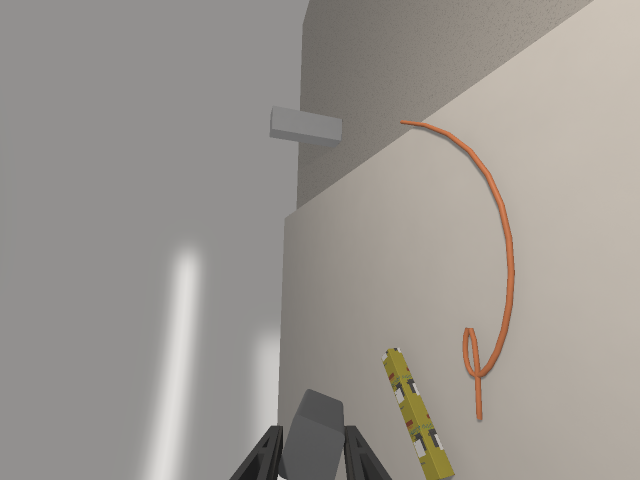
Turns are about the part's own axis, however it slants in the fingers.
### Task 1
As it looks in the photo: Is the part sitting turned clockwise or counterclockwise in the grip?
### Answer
Clockwise

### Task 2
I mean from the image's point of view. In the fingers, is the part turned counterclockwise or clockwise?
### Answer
Clockwise

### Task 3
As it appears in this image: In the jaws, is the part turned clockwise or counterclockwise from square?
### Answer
Clockwise

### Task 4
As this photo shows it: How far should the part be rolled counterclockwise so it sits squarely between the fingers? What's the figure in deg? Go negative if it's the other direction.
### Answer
18
